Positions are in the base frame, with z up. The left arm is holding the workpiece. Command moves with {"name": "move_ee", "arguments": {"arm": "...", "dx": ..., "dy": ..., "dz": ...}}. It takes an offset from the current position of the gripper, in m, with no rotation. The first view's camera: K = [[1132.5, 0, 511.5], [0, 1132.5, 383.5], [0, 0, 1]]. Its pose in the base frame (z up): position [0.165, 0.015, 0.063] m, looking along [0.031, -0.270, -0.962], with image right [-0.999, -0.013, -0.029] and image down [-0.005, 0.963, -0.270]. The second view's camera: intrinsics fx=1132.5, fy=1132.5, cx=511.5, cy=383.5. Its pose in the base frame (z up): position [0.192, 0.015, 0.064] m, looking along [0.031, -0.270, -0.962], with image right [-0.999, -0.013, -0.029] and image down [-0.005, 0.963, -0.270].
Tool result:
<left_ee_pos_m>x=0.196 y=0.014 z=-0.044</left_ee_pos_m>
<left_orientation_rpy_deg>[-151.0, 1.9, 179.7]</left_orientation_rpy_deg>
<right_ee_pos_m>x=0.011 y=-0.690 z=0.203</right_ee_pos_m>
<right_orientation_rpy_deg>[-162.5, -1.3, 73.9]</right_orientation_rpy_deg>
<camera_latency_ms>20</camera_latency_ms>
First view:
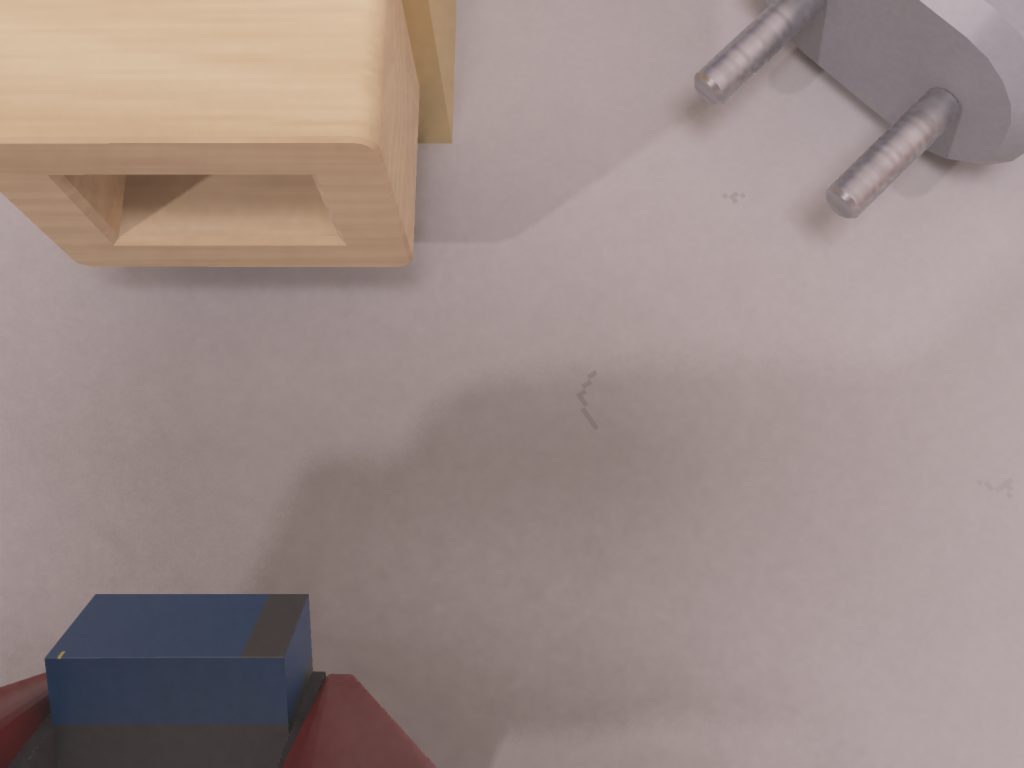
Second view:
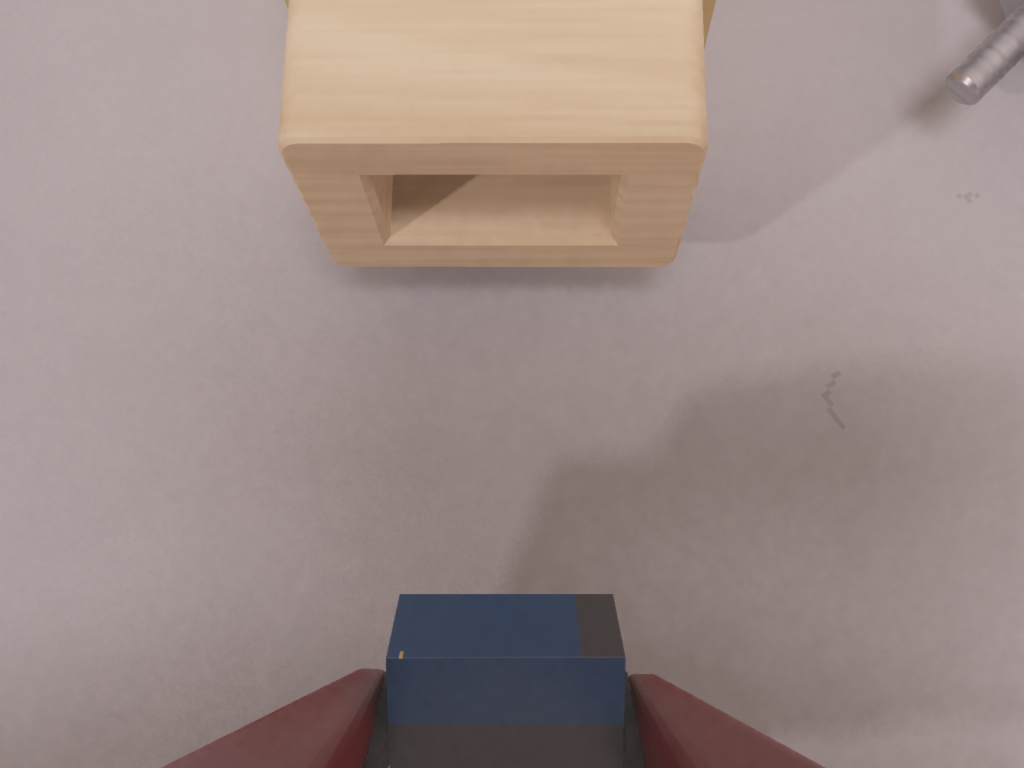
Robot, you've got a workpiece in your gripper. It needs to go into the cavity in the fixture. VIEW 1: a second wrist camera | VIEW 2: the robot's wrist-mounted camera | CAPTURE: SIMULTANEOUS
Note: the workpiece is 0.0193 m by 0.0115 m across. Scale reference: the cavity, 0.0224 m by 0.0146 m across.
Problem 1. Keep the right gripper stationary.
{"name": "move_ee", "arguments": {"arm": "right", "dx": 0.000, "dy": 0.000, "dz": 0.000}}

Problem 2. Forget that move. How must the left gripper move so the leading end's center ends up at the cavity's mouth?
{"name": "move_ee", "arguments": {"arm": "left", "dx": 0.001, "dy": -0.038, "dz": 0.000}}

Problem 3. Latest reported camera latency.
20 ms
